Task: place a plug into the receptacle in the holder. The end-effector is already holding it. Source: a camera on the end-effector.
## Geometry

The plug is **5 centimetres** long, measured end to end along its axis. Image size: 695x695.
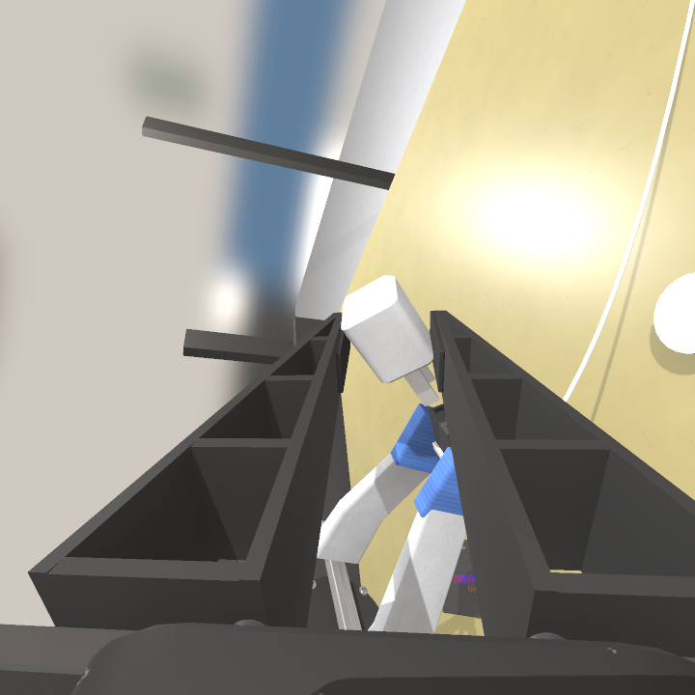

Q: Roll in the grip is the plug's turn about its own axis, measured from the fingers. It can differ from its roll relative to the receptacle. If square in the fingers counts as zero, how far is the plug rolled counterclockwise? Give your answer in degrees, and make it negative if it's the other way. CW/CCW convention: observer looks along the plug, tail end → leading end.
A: +2.3
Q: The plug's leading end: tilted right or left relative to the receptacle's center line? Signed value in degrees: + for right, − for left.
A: +16.3
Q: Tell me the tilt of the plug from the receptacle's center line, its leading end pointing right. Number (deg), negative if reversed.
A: +16.3
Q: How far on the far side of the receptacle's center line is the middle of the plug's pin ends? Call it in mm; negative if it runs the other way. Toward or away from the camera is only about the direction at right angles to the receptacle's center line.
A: -1.8
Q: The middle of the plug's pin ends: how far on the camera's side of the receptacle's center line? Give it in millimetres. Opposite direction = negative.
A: +1.8
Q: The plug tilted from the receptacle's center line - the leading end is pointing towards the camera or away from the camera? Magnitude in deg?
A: 4.1° away
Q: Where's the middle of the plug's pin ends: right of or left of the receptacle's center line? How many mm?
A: 5.1 mm left
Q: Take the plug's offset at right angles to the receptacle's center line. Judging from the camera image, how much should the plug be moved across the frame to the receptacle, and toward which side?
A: 5.1 mm toward the right
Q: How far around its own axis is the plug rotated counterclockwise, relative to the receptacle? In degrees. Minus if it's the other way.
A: -18.2
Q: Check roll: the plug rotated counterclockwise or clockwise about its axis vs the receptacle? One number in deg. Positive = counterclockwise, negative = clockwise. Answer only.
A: -18.2
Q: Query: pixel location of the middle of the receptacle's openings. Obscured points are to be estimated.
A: [449, 415]
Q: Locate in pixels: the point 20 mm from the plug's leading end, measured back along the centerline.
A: [406, 356]
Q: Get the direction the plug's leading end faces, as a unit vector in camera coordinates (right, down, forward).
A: [0.54, 0.71, 0.44]
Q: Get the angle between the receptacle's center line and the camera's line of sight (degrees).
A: 51.6
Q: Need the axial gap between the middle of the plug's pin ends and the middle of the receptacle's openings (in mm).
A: 14.8
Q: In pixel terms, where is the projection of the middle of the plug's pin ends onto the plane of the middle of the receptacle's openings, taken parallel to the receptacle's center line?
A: [437, 421]
